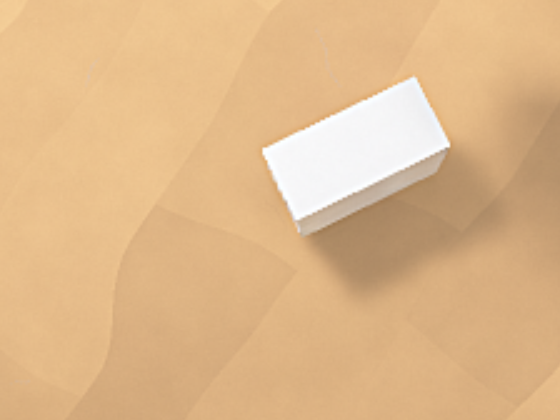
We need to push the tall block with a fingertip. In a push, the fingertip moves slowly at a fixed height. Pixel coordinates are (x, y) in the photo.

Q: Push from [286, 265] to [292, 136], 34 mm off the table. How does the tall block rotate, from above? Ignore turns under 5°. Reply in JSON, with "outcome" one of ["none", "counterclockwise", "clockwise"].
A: {"outcome": "clockwise"}
